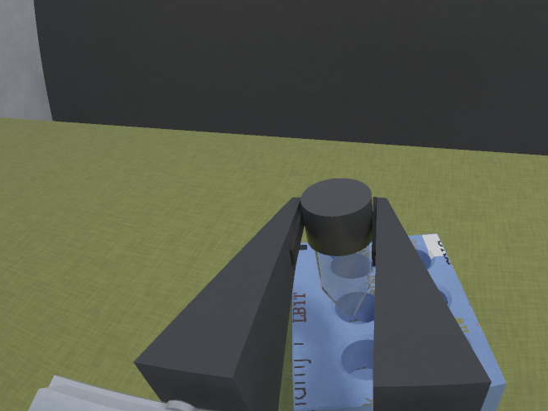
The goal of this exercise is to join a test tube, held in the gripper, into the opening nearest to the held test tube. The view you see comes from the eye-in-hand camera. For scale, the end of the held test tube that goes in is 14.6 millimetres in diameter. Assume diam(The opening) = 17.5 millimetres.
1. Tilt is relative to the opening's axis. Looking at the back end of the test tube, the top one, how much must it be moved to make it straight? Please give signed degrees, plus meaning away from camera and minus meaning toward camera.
+2°

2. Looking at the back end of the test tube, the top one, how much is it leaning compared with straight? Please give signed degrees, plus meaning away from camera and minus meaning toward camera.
-2°

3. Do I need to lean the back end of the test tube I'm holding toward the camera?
No.

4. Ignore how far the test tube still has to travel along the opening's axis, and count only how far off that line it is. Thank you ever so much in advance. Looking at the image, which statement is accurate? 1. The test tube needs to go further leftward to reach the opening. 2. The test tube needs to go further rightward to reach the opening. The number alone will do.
2

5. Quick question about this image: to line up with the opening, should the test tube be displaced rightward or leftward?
It should be displaced rightward.

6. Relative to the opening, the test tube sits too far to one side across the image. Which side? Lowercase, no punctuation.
left

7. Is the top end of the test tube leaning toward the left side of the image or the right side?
Left side

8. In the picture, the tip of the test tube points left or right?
right
